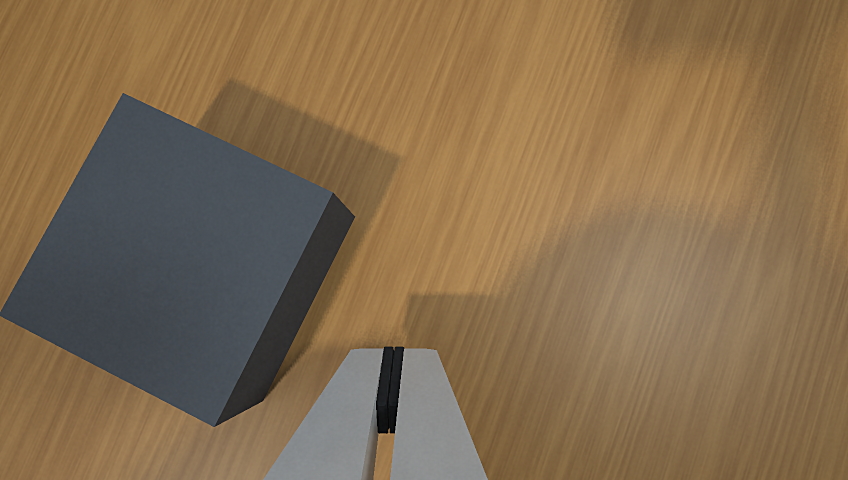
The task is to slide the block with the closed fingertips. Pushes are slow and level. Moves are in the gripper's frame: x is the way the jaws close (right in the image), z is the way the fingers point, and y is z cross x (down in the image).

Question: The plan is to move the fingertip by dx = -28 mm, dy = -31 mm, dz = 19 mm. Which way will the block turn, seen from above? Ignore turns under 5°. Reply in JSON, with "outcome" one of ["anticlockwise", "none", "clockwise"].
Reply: {"outcome": "anticlockwise"}
